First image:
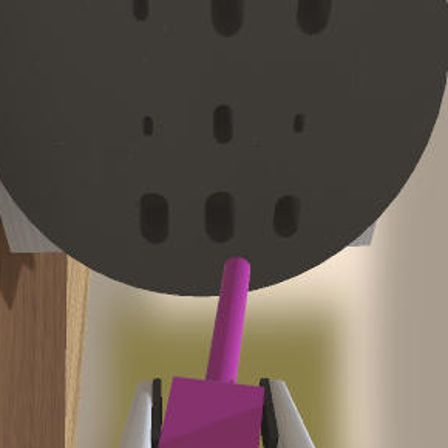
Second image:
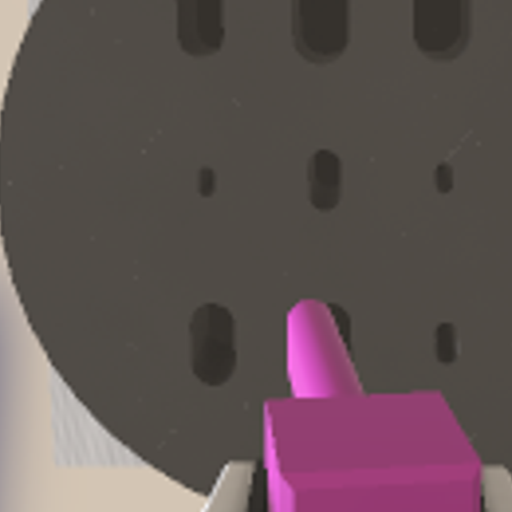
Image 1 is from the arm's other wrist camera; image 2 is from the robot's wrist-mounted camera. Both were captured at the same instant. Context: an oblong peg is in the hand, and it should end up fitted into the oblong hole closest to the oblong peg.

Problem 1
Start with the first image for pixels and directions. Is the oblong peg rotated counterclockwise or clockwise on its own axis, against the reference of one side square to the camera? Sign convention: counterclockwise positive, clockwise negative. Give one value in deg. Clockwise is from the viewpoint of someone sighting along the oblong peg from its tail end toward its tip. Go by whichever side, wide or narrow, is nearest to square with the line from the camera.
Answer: 3
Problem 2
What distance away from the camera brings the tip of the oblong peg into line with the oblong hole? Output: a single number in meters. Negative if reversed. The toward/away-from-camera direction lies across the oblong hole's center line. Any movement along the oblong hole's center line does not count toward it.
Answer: 0.0060
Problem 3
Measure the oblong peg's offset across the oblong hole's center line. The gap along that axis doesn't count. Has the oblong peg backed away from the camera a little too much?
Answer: No
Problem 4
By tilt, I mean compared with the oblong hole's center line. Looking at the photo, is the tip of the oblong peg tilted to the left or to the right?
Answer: To the right.
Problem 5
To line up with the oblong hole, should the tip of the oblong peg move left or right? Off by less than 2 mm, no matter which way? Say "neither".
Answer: neither
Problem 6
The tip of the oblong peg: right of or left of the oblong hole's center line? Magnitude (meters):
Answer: left, 0.0007 m
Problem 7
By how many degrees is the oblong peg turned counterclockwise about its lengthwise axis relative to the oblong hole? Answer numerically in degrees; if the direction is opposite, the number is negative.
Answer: -1
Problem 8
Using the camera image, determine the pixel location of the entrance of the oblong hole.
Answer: (223, 124)
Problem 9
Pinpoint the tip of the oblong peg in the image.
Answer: (236, 276)
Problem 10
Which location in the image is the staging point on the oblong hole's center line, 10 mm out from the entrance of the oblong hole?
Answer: (225, 140)
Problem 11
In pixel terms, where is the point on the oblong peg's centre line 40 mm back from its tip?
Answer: (216, 408)
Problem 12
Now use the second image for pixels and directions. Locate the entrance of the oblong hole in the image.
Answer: (324, 180)
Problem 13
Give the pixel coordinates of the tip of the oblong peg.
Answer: (309, 342)
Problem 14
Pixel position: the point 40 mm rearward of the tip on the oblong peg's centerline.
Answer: (352, 476)
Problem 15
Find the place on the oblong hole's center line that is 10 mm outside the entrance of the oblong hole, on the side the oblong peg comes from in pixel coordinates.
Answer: (322, 190)
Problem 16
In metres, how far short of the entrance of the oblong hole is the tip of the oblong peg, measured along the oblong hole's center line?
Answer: 0.0828 m
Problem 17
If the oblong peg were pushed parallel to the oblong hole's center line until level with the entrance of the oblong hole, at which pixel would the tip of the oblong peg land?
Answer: (332, 208)
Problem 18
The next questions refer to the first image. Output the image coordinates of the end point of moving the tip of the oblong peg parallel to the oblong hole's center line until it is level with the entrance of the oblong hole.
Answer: (219, 106)
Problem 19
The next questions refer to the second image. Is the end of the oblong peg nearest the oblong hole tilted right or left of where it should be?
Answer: left
